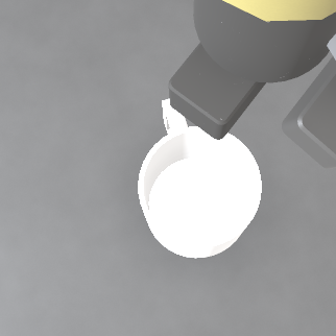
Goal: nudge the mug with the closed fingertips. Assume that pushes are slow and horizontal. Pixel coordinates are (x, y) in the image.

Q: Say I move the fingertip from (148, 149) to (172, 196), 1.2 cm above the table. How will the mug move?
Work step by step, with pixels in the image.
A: In the image, it goes mostly down.
The center of mass is at (195, 190). Projected to the push's height, it's at (195, 196).
The push's line passes left of the center of mass.
Pushing down, left of the center of mass, turns it counterclockwise.
Answer: It slides, and turns counterclockwise by about 20° (seen from above).
